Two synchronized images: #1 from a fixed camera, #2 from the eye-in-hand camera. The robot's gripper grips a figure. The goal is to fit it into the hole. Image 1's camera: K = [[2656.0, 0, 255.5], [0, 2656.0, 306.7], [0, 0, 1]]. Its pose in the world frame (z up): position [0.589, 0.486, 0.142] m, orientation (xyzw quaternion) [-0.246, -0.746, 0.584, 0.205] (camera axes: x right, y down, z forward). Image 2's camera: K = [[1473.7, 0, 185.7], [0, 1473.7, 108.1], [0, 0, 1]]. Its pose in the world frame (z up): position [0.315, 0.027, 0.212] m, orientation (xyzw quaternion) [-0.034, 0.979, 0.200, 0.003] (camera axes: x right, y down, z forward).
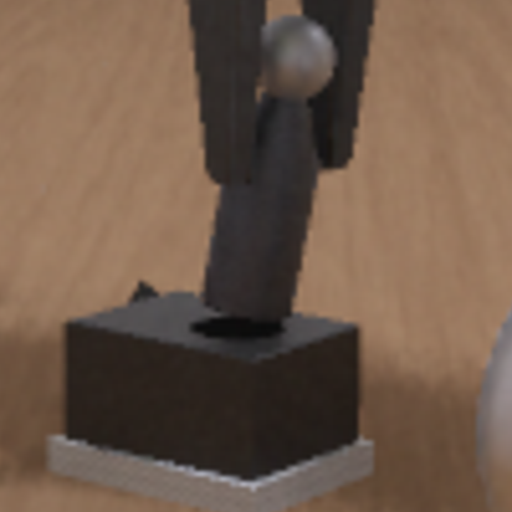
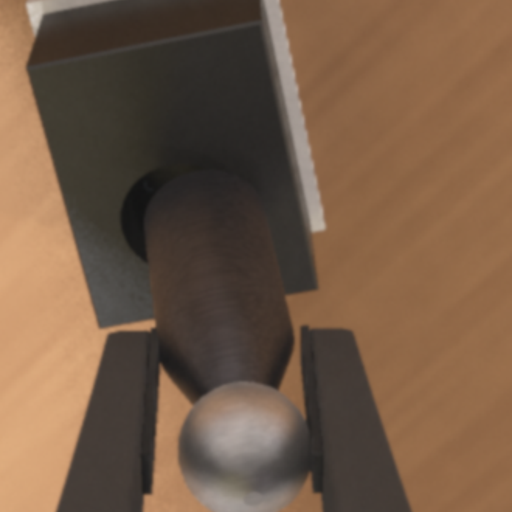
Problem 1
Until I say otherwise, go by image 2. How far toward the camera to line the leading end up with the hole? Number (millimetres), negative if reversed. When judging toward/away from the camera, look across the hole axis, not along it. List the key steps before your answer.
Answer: Image 2: leading end at x=204, y=219, hole at x=181, y=219
Image 1: leading end at x=245, y=308, hole at x=237, y=328
Let g be the gap along the axis, d the offset away from image 2's camera, and s the offset to the right in image 2
s ≈ 3.2 mm
In image 2 it looks -0.2 mm out along the axis: 0.46 g + 0.89 d - 0.01 s = -0.2
In image 1 it looks 3.5 mm out along the axis: 0.97 g - 0.19 d + 0.15 s = 3.5
Solving: g = 2.8 mm, d = -1.6 mm
Answer: -1.6
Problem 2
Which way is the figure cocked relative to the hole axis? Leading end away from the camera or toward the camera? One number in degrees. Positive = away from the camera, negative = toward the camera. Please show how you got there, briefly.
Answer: If it were straight, the figure would be seen about 27° from end-on
It's seen about 35° from end-on
Its rear end leans 35 - 27 = 8° away from the camera, so its leading end points toward the camera
Answer: -8
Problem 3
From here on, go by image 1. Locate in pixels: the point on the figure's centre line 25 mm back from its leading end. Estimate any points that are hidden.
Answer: x=270, y=173
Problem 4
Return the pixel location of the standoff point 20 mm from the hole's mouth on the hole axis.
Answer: x=238, y=217
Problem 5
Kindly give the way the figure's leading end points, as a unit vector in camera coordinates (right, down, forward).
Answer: [-0.18, 0.95, 0.25]
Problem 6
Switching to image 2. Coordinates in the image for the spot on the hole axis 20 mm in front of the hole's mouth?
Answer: x=177, y=291
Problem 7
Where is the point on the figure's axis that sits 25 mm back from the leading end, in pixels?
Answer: x=224, y=333
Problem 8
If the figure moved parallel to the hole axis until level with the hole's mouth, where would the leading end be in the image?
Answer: x=204, y=210
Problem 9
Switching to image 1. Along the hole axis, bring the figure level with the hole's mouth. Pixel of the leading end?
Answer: x=245, y=323
